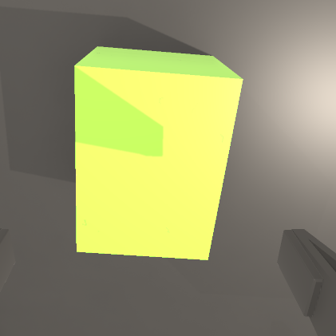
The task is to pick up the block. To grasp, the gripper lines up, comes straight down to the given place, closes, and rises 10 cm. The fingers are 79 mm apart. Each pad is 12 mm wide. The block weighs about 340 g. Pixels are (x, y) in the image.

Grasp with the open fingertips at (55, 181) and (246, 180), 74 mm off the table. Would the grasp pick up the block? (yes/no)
no
